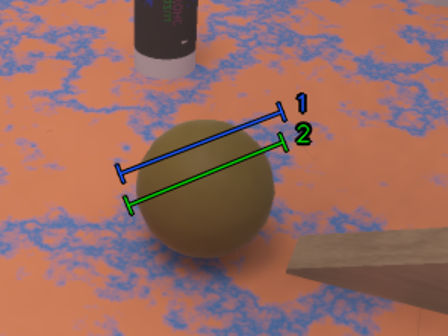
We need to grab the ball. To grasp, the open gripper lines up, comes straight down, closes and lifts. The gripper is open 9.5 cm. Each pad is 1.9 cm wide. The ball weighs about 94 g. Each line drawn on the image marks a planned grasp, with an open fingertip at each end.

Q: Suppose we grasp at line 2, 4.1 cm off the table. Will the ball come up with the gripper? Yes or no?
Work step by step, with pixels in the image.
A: Open fingertips: (128, 205) and (283, 142)
Way in: clear.
The fingers overlap it by 2.5 cm from their tips.
Width at the pads: 6.3 cm
Once gripped, the pads press on it about 10° from head-on.
Weight: about 94 g
Center of mass: (205, 188), 0.0 cm horizontally from the middle of where it's gripped
The pads can hold that.
Answer: Yes
